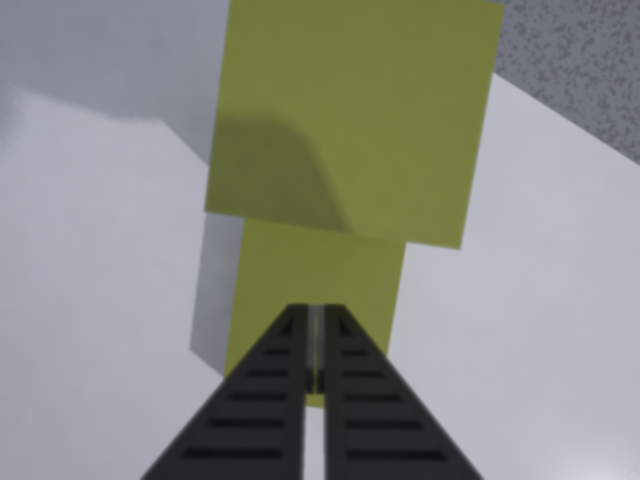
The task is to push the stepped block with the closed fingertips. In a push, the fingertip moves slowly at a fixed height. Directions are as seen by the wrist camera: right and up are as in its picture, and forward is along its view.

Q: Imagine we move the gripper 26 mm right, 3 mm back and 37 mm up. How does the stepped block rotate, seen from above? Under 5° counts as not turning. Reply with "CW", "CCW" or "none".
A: CCW

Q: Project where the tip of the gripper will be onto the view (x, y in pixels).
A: (420, 173)

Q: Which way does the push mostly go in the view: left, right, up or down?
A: up

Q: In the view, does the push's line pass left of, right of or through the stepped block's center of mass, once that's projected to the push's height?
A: Right of it
